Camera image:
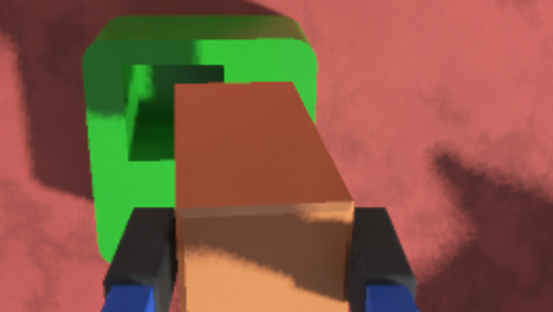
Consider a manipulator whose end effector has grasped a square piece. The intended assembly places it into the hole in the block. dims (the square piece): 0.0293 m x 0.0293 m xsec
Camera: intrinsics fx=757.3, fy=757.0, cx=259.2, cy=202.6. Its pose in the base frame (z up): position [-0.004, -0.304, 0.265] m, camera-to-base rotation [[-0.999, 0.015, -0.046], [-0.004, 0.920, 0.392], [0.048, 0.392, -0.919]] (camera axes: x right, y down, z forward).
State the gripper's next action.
Tilt the square piece's rear end 3 deg left, pivoting on its tip. Move the square piece 17 mm left and 6 mm away from the camera. Then guide it straight in.
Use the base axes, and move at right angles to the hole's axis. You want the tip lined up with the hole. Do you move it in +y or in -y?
+y
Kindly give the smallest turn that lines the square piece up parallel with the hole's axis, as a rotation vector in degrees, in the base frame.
[2, 3, 0]
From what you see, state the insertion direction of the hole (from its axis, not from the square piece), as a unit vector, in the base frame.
[0.00, 0.00, -1.00]
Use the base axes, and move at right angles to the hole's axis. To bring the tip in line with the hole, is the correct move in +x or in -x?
+x
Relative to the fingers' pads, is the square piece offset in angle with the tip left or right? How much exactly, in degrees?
6 deg left
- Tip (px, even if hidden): (234, 136)
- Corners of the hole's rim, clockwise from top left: (121, 65), (223, 64), (224, 159), (128, 161)
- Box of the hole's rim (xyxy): [121, 64, 224, 161]
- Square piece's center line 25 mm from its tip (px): (242, 172)
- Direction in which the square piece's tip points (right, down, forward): [-0.10, -0.42, 0.90]
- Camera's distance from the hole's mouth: 23.2 cm
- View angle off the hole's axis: 17 deg
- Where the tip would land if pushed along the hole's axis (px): (232, 100)
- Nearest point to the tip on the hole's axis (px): (167, 151)
